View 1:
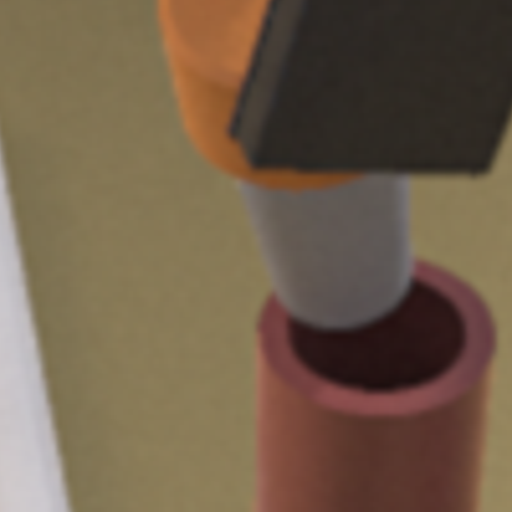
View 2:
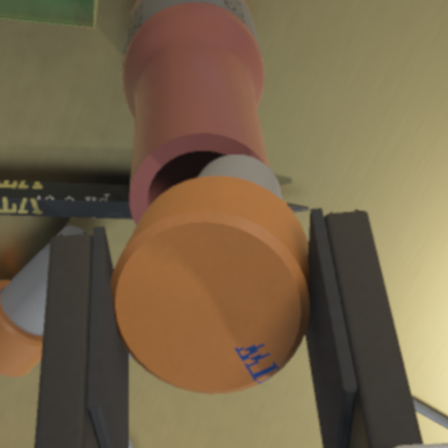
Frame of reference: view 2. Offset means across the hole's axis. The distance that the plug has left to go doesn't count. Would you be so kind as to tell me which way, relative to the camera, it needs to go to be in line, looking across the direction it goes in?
Away from the camera
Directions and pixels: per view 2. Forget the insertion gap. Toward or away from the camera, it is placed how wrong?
Too much toward the camera
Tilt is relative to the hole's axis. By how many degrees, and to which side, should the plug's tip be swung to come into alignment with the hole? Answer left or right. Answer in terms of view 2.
8 degrees, left
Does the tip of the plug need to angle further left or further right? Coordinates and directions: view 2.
Further left
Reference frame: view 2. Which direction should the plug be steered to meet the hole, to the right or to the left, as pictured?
It should be steered to the left.
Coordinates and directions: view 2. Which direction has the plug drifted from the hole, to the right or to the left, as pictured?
It has drifted to the right.
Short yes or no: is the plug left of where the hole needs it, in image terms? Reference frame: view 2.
No
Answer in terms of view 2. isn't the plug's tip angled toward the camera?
no
